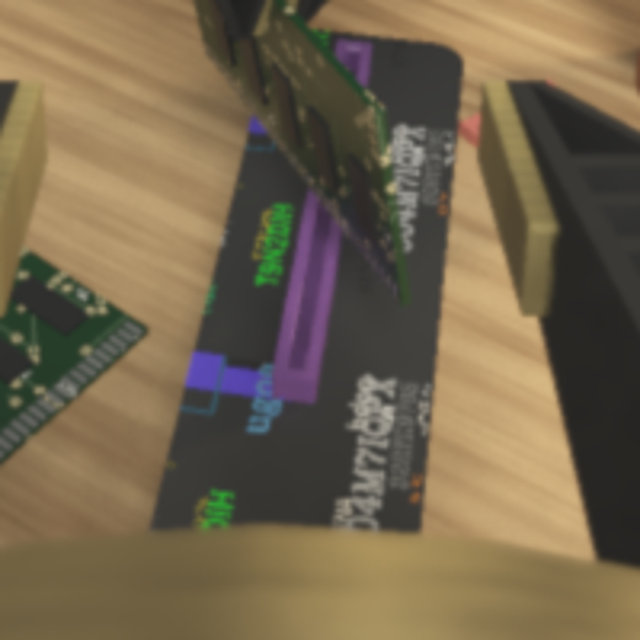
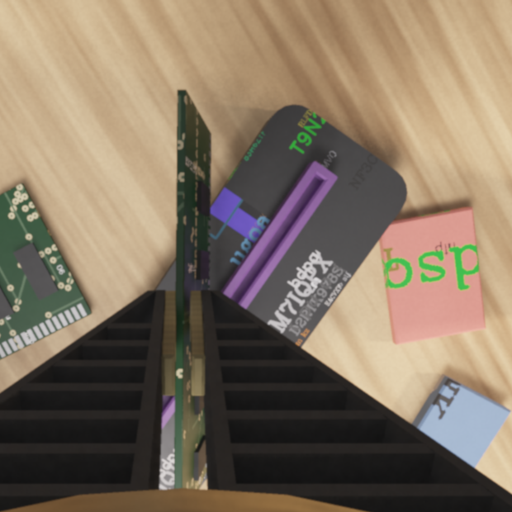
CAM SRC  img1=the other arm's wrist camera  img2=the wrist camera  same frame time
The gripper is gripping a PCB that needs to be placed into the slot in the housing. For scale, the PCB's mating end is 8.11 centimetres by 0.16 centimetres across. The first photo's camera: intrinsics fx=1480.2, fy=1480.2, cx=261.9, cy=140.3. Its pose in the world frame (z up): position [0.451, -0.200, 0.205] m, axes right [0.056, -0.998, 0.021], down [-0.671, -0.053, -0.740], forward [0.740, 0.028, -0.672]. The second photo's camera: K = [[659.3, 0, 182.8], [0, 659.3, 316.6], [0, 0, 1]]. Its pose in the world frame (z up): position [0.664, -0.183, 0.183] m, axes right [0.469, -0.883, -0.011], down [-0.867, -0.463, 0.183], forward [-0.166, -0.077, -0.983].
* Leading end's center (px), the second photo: (206, 304)
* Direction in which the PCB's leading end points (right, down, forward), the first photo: [0.16, 0.76, 0.64]
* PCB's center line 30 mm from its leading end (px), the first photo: (270, 29)
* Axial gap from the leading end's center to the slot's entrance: 4.6 mm
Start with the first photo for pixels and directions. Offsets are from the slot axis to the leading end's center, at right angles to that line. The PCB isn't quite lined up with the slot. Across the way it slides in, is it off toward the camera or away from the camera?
away
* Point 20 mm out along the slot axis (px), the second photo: (229, 332)
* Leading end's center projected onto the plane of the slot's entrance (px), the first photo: (295, 183)
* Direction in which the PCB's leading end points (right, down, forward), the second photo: [0.16, -0.07, 0.98]
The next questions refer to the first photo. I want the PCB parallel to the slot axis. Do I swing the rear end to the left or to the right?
Right
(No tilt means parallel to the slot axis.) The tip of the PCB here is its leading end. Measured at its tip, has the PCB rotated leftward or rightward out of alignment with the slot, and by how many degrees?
Rightward, 10°
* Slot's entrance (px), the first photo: (328, 189)
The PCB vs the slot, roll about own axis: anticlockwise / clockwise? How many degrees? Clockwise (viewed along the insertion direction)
Anticlockwise, 34°
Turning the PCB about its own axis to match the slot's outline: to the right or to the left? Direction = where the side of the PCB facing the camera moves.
Left
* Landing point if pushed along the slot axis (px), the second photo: (205, 301)
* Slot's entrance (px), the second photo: (224, 316)
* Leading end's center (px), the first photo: (296, 165)
